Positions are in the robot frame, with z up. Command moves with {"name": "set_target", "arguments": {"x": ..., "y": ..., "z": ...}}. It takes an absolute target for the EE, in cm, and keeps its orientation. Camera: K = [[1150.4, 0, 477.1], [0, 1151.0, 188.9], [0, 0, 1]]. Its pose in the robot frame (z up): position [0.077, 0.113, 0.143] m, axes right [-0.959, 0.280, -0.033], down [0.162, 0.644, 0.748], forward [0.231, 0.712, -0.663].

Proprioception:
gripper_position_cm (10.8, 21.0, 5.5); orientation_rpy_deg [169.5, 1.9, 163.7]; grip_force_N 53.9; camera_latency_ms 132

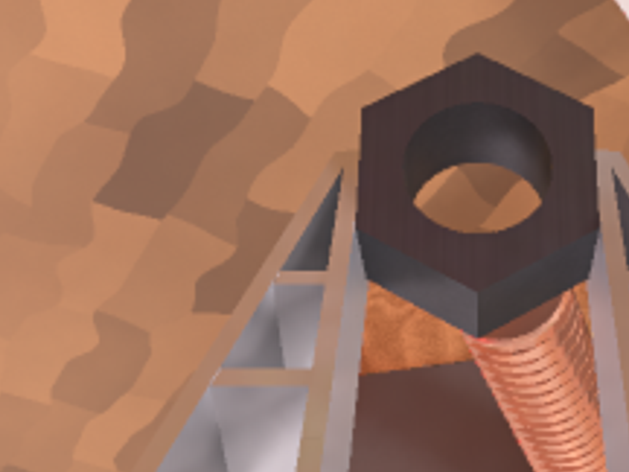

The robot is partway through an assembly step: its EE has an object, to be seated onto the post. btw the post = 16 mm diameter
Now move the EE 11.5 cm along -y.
{"name": "set_target", "arguments": {"x": 10.8, "y": 9.5, "z": 5.5}}
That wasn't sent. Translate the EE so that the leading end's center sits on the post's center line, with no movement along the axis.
{"name": "set_target", "arguments": {"x": 10.8, "y": 21.0, "z": 5.5}}
